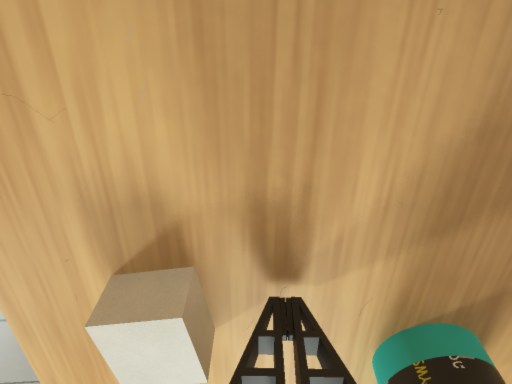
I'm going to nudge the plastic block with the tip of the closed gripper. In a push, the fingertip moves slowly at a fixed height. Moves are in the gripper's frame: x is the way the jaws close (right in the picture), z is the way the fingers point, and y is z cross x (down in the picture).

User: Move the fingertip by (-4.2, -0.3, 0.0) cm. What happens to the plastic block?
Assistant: It slides, and turns counterclockwise by about 30° (seen from above).

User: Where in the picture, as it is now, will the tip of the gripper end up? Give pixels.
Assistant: (177, 292)

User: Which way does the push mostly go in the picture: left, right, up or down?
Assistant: left

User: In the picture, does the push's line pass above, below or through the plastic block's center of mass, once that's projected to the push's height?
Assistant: Above it

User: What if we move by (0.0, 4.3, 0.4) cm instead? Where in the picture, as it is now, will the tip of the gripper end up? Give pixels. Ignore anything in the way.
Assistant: (280, 357)

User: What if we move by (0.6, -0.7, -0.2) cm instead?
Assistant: (303, 291)
